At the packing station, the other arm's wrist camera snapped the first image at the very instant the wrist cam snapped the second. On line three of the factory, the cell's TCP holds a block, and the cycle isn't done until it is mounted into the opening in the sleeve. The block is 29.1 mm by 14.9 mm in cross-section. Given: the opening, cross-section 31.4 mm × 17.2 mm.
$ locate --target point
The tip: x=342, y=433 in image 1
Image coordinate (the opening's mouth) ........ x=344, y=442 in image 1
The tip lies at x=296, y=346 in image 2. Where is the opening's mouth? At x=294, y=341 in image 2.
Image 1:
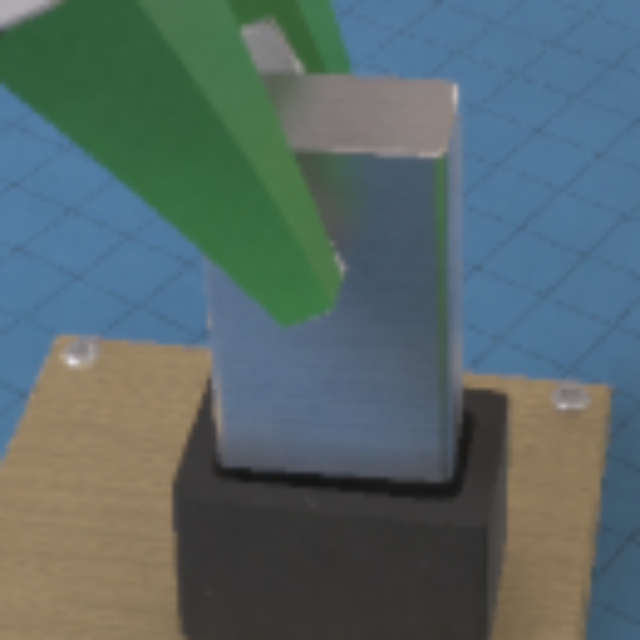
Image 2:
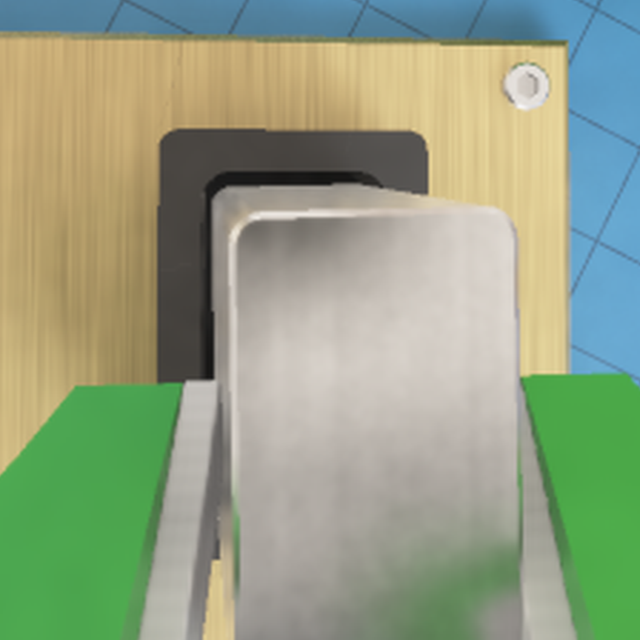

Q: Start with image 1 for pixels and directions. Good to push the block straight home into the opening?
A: Yes. It's lined up and straight, so guide it straight in.
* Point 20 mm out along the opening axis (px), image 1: x=342, y=314
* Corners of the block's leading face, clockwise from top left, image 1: x=239, y=385, x=465, y=400, x=452, y=485, x=216, y=468
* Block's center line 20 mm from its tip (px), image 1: x=336, y=307
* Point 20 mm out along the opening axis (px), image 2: x=308, y=377
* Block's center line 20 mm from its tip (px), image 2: x=320, y=388
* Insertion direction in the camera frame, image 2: [-0.13, 0.03, 0.99]
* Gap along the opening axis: 1.5 mm
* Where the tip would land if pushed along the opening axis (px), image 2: x=296, y=343
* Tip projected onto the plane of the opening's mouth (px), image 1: x=342, y=443
